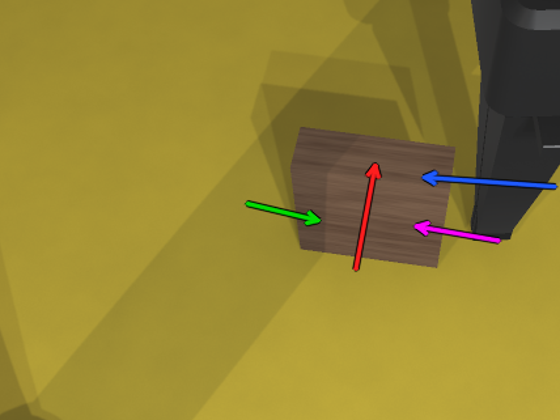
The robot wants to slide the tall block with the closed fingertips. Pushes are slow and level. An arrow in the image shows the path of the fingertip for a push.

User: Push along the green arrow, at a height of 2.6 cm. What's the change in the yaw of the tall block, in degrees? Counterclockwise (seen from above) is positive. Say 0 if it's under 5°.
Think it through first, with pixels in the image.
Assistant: The push goes from [247, 203] to [318, 220].
In the image, it goes mostly right.
The center of mass is at [372, 201]. Projected to the push's height, it's at [372, 210].
The push's line passes below the center of mass.
Pushing right, below the center of mass, turns it counterclockwise.
Answer: 11
